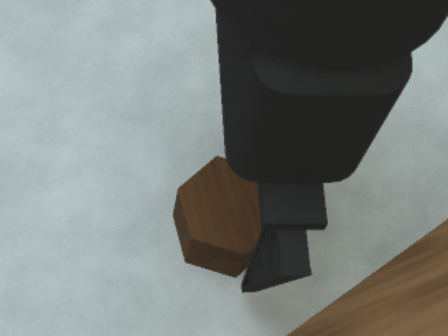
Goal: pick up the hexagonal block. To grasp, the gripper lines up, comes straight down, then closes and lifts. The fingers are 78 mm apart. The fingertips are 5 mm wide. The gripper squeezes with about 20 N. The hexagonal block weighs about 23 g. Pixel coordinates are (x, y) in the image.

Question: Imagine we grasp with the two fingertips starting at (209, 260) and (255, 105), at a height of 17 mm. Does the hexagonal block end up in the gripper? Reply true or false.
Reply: true
